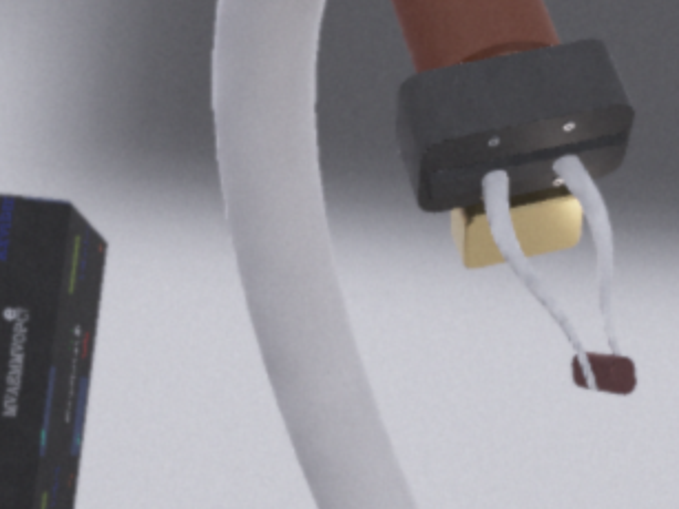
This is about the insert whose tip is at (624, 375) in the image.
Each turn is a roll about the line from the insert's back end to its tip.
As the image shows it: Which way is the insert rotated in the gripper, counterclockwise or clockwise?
clockwise
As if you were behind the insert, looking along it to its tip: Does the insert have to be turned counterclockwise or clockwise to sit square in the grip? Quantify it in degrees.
7° clockwise
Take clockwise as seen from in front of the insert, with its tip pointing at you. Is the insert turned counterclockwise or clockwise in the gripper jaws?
clockwise
